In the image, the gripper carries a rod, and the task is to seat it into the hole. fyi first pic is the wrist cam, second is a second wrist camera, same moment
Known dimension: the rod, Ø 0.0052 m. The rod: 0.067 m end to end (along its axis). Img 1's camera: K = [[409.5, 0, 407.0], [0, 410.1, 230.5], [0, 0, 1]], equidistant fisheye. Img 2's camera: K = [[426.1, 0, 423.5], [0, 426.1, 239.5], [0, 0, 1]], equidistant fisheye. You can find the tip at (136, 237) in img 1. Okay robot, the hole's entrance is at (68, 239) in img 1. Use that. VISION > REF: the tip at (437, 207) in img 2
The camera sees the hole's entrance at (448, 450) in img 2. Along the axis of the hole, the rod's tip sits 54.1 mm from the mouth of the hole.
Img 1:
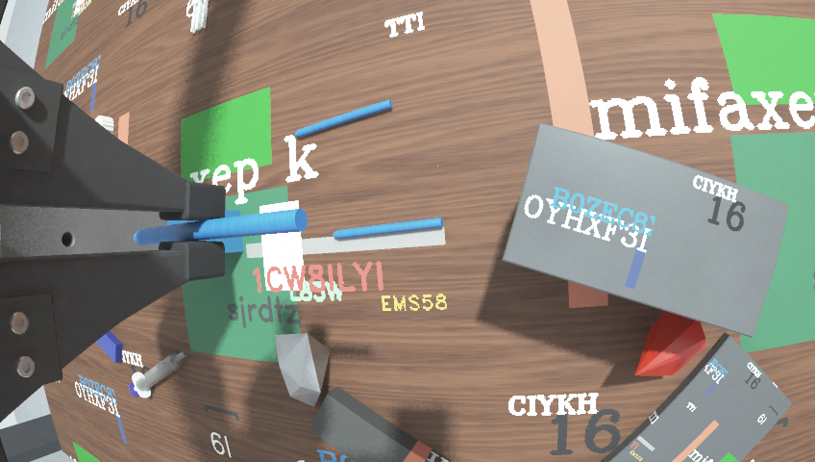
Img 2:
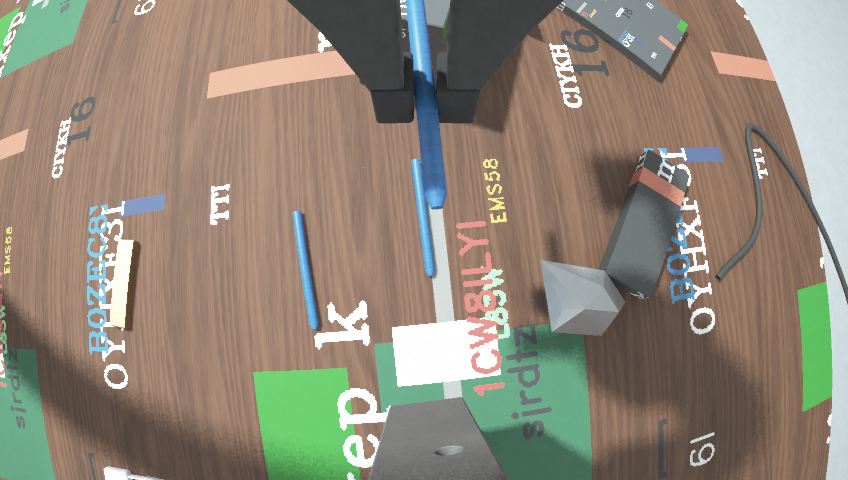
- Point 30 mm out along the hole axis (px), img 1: (97, 231)
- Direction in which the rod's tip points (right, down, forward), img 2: [0.09, 0.98, -0.19]
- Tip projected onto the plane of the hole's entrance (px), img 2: (468, 443)
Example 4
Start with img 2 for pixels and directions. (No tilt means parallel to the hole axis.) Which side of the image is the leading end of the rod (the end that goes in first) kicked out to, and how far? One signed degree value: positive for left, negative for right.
2°
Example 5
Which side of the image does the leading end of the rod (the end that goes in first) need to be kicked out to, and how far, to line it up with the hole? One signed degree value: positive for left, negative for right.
-2°
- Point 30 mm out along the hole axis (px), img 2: (431, 316)
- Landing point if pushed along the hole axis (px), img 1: (74, 250)
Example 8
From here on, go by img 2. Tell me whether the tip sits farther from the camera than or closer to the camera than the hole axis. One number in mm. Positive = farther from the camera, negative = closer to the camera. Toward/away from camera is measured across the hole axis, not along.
3
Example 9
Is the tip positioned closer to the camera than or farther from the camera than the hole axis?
Farther
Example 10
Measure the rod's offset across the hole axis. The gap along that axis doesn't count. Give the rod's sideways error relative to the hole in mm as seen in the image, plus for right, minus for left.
+4 mm
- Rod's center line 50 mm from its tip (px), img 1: (246, 225)
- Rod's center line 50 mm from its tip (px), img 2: (418, 33)
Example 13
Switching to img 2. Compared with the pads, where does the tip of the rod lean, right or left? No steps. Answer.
Right
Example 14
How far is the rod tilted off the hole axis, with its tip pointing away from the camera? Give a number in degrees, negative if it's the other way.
-1
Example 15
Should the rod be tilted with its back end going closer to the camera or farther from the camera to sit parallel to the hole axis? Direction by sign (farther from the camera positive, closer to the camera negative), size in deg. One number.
-1
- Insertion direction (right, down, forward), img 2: [0.13, 0.98, -0.17]
